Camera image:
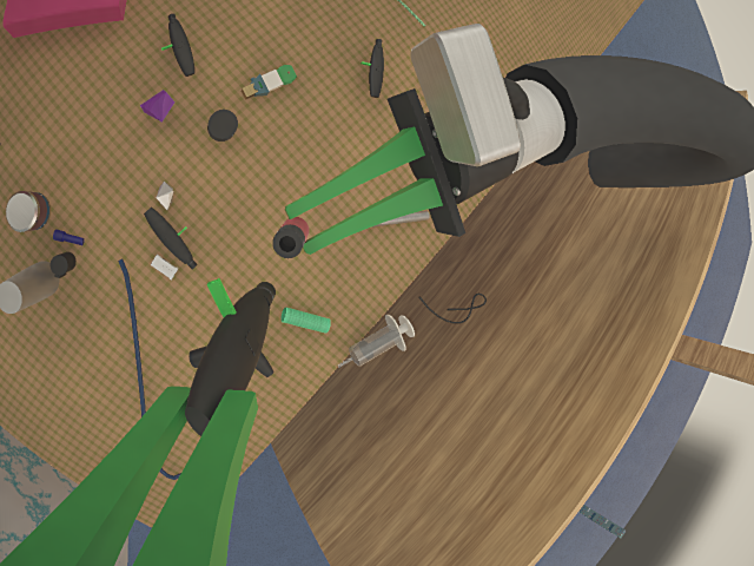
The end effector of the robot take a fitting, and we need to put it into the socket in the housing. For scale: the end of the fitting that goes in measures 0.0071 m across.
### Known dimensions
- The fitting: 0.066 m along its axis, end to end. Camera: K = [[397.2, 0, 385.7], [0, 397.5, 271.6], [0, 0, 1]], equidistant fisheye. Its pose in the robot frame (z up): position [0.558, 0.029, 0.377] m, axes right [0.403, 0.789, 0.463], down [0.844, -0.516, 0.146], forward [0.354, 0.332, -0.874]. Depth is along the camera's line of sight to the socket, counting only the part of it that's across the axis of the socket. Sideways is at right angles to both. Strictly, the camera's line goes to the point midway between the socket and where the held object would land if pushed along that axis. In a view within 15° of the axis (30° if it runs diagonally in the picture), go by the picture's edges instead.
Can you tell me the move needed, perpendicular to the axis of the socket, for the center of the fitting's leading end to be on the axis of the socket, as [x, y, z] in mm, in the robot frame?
[-1.8, -0.2, -0.1]

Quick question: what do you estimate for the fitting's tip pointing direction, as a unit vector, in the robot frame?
[0.00, 0.45, -0.89]

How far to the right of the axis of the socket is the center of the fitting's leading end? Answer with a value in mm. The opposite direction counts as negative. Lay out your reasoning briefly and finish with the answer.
Tip at (265, 290), socket at (287, 244)
Gap along the axis ≈ 48.5 mm
Pushed straight in, it lands at (289, 247)
Its miss has a component of 3.5 px to the right
Scale that way ≈ 2.19 px/mm
Offset = 3.5 / 2.19 = 1.6 mm
=> 1.6

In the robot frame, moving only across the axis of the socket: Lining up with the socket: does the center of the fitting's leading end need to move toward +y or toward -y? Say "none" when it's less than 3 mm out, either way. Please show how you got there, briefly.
Move to the right ≈ -1.6 mm, along [0.84, 0.49, 0.25]
Move further from the camera ≈ -0.8 mm, along [0.55, -0.75, -0.38]
y: -1.6 × 0.49 + -0.8 × -0.75 = -0.2 mm
=> none
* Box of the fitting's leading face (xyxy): [255, 281, 276, 300]
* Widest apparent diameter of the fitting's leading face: 21 px
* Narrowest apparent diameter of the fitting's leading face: 18 px
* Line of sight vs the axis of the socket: 20°
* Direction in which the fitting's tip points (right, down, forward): [-0.06, -0.36, 0.93]
